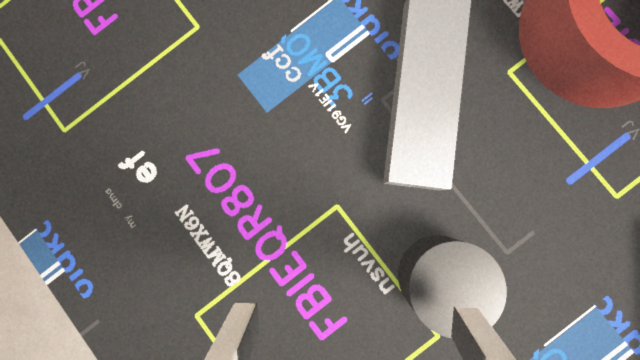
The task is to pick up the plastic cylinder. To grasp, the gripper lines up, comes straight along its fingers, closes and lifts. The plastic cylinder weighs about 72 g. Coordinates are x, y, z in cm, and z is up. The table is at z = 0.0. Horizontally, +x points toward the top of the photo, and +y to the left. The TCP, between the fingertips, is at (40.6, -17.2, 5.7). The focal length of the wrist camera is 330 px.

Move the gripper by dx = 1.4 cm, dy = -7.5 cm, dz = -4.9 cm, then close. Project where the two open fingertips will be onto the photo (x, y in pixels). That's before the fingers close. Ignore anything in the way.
(388, 270) and (542, 272)

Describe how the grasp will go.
It's held firmly, and lifts cleanly.
